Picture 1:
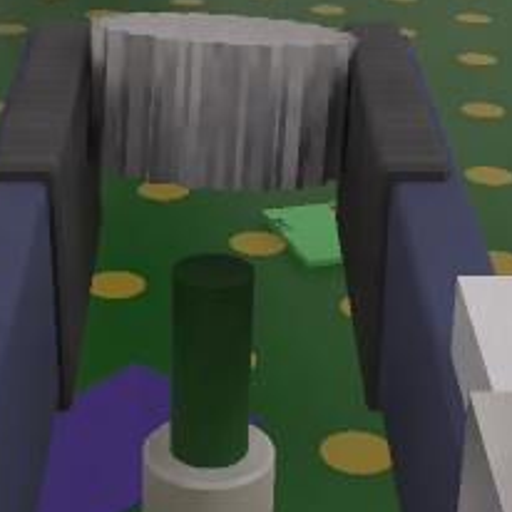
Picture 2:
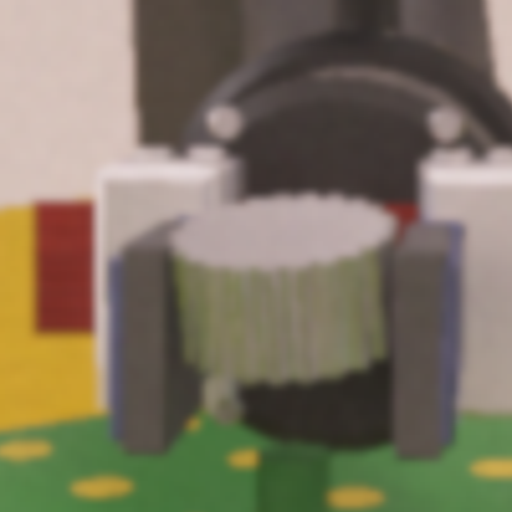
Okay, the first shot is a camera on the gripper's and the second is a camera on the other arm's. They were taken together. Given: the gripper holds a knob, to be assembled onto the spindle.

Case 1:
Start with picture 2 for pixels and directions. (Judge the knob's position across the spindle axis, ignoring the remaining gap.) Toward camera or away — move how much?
2 mm toward the camera.
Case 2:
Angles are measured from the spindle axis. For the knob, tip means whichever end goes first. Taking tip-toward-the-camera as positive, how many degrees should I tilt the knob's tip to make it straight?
9 degrees
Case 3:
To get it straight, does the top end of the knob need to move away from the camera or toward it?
Away
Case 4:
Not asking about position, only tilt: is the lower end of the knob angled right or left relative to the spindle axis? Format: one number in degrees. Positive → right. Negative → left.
+3
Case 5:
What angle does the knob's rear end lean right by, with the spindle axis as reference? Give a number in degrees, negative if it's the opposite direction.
-3
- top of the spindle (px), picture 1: (213, 270)
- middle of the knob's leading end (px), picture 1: (215, 160)
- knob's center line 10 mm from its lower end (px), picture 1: (221, 65)
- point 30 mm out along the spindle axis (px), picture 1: (219, 1)
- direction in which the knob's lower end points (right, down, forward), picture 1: [-0.06, 0.98, 0.19]
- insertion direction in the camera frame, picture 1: [-0.02, 0.94, 0.34]
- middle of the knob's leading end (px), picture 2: (291, 340)
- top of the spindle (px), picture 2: (292, 453)
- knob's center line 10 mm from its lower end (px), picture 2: (284, 262)
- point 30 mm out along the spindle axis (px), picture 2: (285, 207)
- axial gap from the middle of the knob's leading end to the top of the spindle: 14 mm
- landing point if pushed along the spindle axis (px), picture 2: (294, 449)
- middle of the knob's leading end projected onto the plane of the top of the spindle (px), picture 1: (212, 278)
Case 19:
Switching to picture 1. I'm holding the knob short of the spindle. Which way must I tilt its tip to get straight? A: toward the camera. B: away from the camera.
B
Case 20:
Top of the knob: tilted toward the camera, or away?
Away
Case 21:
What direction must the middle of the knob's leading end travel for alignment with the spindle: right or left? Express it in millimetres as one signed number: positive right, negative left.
0
